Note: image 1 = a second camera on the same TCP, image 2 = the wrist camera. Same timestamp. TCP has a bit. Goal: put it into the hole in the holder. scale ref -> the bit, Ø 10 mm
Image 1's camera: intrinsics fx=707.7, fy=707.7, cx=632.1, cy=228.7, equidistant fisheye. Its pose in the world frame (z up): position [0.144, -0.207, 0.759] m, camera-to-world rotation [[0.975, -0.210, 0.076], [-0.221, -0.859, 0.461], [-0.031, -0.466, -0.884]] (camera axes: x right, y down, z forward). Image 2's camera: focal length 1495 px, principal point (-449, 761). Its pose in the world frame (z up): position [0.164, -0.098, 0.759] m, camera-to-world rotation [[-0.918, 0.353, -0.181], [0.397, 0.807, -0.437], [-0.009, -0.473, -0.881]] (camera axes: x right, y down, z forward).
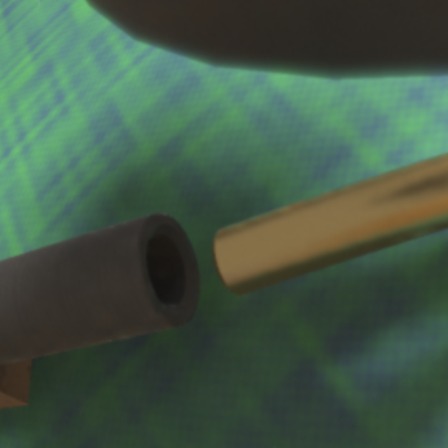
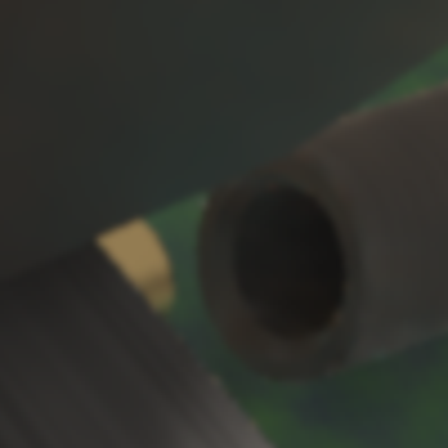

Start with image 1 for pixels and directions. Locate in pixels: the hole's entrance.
(171, 268)
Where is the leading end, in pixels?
(225, 263)
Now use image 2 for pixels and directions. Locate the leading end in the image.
(130, 271)
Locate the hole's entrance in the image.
(274, 269)
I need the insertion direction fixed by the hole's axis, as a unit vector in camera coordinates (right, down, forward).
[0.92, -0.35, 0.18]
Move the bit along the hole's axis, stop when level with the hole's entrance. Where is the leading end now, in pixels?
(263, 225)
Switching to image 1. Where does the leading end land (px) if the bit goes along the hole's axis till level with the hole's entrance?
(163, 279)
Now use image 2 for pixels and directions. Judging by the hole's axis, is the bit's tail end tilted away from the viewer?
no
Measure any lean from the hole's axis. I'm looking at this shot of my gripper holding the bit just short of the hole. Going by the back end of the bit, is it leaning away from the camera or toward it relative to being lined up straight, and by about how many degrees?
Toward the camera, 3°
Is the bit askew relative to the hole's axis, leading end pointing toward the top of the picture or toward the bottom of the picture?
up
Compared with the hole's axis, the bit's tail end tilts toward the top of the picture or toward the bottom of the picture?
down
